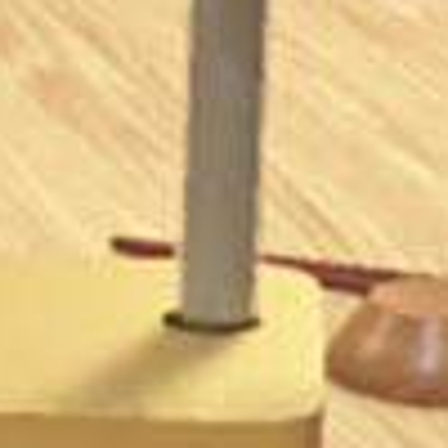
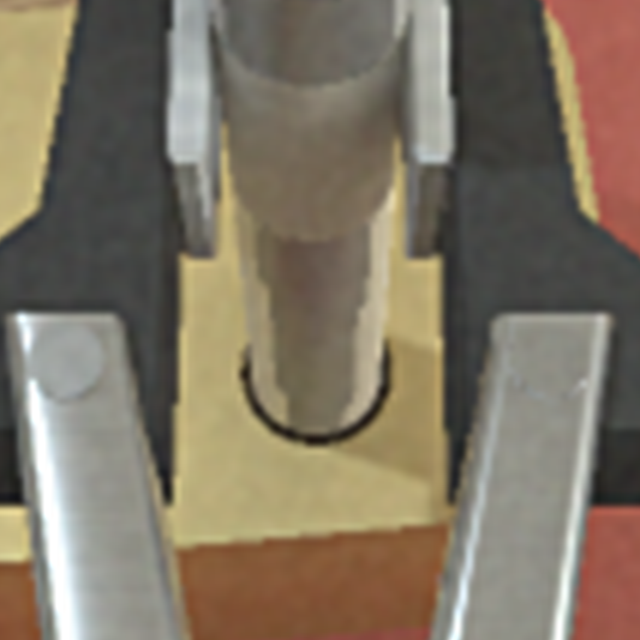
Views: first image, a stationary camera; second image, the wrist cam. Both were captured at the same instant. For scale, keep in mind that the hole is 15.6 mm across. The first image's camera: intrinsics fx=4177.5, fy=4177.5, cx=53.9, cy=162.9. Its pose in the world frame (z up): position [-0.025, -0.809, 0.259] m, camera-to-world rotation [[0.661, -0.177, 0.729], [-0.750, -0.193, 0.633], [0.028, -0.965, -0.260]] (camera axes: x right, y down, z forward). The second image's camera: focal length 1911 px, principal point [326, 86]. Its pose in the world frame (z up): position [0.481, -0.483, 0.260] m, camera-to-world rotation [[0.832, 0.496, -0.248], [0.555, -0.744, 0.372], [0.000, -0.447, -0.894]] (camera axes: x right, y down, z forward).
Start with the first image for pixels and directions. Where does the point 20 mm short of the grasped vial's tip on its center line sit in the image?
[221, 186]
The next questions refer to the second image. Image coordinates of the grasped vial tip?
[315, 374]
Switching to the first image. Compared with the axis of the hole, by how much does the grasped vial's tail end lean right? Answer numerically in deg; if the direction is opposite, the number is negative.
0
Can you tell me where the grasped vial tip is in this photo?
[216, 313]
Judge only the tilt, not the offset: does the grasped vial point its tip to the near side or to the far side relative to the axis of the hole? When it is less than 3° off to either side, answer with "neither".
neither
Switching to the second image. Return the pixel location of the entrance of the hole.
[316, 371]
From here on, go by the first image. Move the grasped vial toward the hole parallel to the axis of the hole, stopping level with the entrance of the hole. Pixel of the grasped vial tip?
[216, 320]
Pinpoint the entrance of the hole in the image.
[211, 320]
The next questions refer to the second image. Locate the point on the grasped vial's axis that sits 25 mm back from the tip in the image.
[314, 285]
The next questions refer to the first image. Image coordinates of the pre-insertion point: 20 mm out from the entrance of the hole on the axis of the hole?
[216, 192]
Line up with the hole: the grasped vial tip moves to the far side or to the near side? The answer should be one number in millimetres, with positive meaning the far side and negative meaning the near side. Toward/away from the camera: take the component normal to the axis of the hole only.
0.1
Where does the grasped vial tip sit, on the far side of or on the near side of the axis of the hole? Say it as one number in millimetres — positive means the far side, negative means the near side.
-0.1
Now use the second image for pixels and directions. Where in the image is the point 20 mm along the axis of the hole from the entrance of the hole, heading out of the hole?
[315, 302]
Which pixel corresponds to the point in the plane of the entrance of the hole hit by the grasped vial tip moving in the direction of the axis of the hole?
[315, 377]
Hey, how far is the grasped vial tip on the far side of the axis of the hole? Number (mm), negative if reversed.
-0.7
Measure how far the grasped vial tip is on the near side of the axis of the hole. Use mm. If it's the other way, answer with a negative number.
0.7
